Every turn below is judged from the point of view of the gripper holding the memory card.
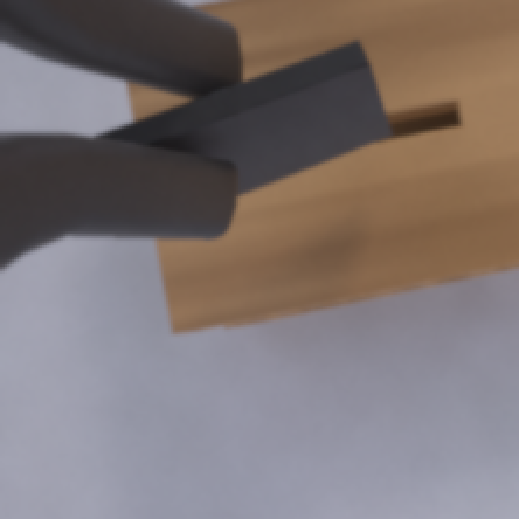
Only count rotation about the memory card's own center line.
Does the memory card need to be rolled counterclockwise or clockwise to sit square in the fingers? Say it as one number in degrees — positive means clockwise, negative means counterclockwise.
26

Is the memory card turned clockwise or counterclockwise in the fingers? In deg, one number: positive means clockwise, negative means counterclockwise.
-26
